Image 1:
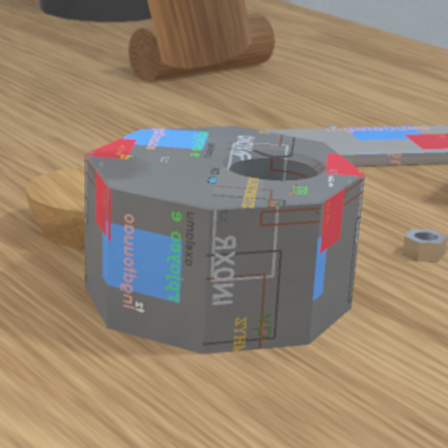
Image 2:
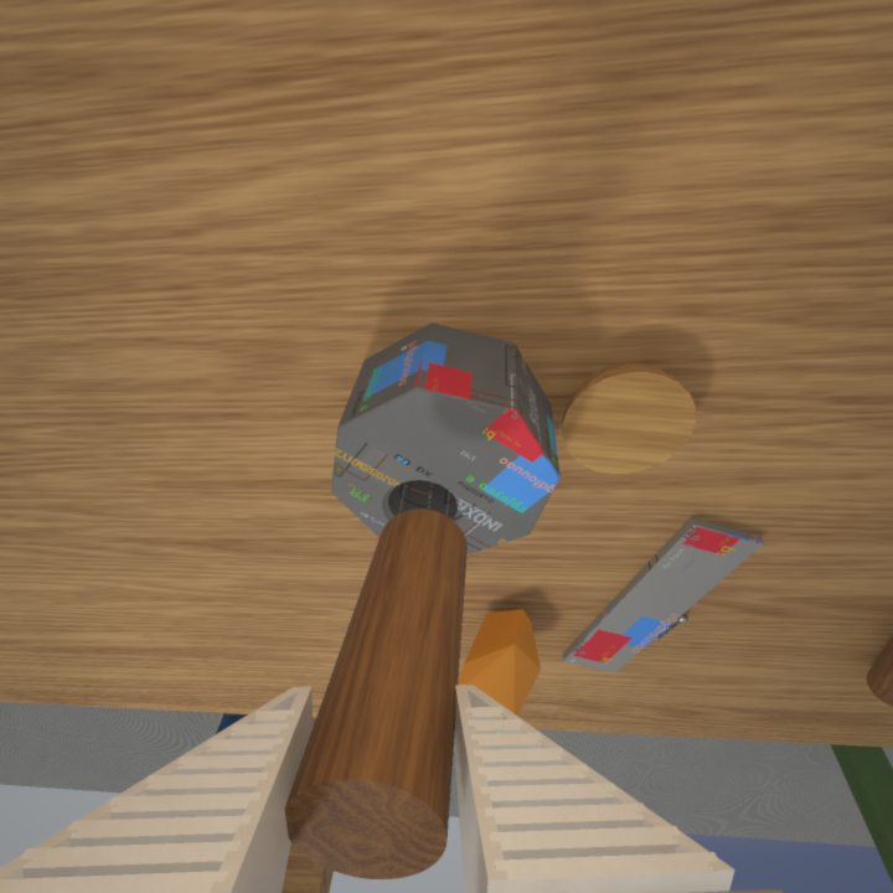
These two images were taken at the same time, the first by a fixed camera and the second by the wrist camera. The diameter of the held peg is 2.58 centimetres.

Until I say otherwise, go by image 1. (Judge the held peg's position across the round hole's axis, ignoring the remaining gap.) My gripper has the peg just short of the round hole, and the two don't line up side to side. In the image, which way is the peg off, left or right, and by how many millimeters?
Left, 21 mm

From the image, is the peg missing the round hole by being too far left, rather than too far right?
Yes

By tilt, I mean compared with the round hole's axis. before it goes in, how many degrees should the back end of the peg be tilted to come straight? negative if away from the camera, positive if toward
-9°

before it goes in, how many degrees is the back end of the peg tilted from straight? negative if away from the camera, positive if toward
+9°

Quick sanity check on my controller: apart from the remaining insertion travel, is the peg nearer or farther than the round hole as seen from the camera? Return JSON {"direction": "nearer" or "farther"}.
{"direction": "nearer"}

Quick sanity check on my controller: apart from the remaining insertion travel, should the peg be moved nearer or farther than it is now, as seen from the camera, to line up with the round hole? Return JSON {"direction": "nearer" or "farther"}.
{"direction": "farther"}

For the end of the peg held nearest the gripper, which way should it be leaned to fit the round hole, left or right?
right

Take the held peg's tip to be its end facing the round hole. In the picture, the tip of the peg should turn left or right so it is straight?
left

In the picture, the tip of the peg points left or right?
right
